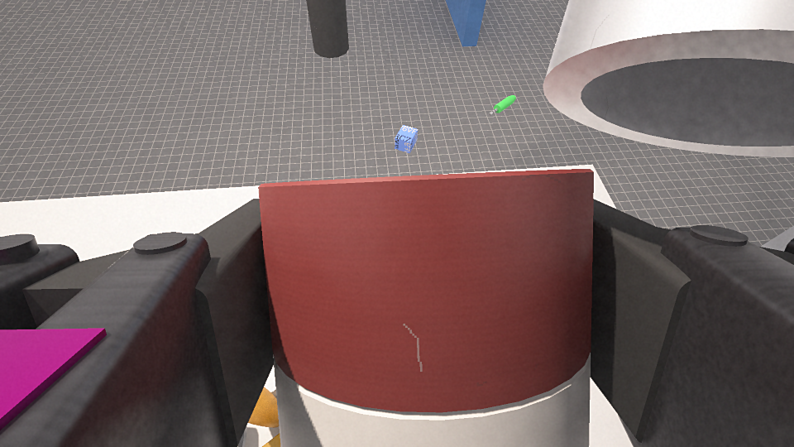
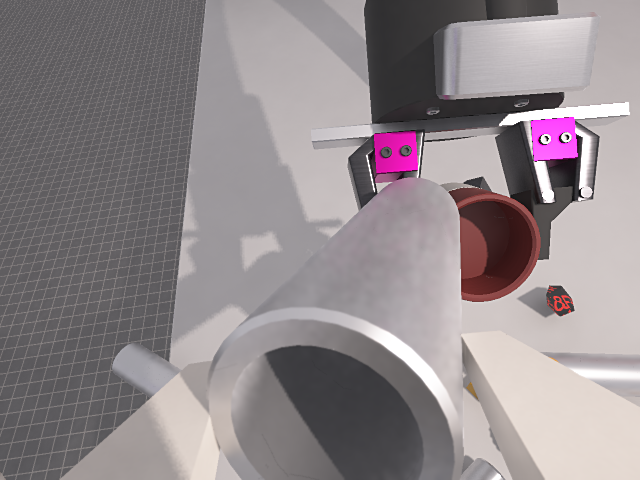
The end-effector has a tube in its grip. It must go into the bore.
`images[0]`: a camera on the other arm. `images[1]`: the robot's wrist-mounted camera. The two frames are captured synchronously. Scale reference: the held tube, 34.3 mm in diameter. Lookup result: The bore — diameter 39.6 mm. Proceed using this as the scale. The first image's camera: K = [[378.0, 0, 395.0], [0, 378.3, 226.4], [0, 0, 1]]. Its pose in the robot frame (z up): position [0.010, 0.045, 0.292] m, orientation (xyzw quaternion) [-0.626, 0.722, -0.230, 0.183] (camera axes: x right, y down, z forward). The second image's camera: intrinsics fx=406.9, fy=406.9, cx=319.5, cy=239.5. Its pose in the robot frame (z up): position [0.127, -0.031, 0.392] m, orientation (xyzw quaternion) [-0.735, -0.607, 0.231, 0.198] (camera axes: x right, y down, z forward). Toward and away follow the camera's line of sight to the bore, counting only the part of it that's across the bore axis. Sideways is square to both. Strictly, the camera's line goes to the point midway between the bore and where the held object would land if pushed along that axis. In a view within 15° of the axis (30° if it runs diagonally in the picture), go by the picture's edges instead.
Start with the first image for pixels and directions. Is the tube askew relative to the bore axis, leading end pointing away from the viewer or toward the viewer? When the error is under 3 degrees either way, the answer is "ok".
toward
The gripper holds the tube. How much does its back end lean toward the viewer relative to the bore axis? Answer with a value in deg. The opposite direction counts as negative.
-8
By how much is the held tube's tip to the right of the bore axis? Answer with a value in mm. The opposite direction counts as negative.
+33
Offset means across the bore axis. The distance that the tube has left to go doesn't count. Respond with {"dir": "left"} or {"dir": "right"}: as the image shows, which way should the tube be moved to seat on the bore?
{"dir": "left"}
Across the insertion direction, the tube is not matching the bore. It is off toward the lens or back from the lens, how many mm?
Toward the lens, 3 mm.
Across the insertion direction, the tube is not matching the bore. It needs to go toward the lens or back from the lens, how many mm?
Back from the lens, 3 mm.
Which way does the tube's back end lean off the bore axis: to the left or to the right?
right
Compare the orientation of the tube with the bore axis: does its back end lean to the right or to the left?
right
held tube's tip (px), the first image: (706, 111)
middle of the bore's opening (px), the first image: (420, 177)
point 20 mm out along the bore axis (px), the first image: (415, 34)
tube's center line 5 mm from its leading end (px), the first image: (722, 65)
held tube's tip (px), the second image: (412, 222)
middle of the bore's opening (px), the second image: (484, 249)
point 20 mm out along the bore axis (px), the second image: (506, 264)
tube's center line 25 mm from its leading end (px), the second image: (404, 240)
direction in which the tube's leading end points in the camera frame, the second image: [0.31, -0.28, 0.91]
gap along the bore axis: 6 mm
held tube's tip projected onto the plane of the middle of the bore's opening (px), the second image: (409, 219)
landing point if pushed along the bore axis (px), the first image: (703, 163)
